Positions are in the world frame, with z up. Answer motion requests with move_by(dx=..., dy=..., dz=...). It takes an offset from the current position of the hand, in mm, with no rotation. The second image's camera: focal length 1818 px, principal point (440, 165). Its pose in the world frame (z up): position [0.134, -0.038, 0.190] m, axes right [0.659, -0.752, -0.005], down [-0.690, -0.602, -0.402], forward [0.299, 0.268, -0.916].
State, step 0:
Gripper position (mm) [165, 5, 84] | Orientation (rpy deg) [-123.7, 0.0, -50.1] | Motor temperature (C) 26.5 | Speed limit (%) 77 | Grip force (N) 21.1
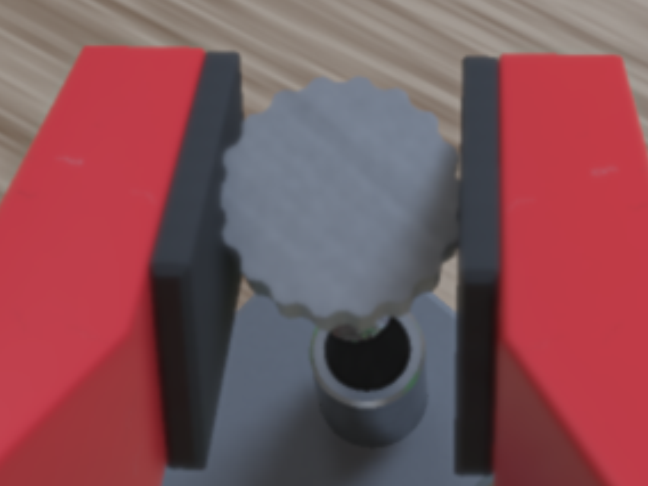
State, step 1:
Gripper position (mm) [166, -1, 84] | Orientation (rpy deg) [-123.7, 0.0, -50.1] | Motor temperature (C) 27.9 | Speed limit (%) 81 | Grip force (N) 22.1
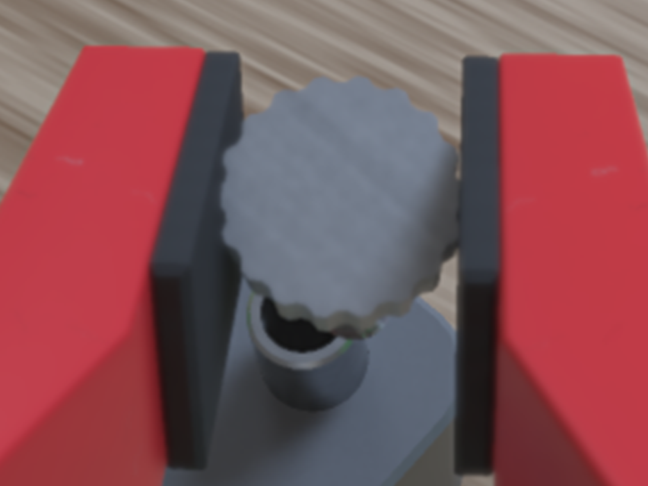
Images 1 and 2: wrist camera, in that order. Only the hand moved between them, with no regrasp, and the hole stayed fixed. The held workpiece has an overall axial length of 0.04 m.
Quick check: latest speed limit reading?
81%
